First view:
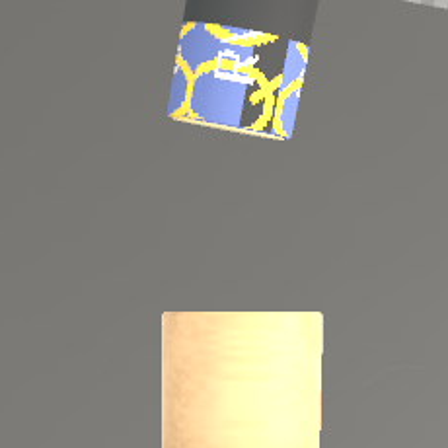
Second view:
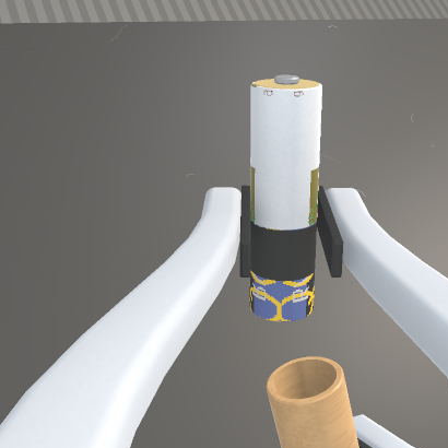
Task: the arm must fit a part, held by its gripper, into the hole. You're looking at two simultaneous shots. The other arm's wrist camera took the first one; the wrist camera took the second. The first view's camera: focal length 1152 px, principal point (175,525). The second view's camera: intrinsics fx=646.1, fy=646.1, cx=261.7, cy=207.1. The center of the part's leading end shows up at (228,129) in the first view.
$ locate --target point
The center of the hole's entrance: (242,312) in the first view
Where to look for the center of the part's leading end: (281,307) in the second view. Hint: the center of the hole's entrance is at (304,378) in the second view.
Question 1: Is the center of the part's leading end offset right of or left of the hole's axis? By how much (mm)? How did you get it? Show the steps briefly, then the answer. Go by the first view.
Tip at (228,129), hole at (242,312)
Gap along the axis ≈ 20.3 mm
Pushed straight in, it lands at (226,311)
Its miss has a component of 15.8 px left
Scale that way ≈ 8.61 px/mm
Offset = 15.8 / 8.61 = 1.8 mm
So: Left, 1.8 mm

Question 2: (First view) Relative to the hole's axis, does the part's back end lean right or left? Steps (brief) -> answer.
Tip at (228,129)
10 mm back along its center line: (245,35)
If it were straight, that would be at (229,35)
The difference has a component of 16.6 px right
At about 9.03 px/mm, that's 16.6 / 9.03 = 1.8 mm
Its back end leans asin(1.8 / 10) = 10° that way, so its tip points left
So: Right

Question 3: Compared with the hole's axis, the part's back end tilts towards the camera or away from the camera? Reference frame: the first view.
Towards
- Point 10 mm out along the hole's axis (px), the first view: (243,223)
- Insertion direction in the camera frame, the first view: [0.00, 0.98, 0.18]
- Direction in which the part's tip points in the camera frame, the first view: [-0.18, 0.93, 0.31]
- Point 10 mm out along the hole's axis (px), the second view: (295,342)
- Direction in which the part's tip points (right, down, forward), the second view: [-0.01, 0.94, 0.33]
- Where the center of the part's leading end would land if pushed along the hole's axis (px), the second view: (299,382)

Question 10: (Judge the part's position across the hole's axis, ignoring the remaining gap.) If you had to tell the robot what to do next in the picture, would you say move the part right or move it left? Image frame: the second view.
I'd say move it right.

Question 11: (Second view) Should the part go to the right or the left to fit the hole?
It should go to the right.
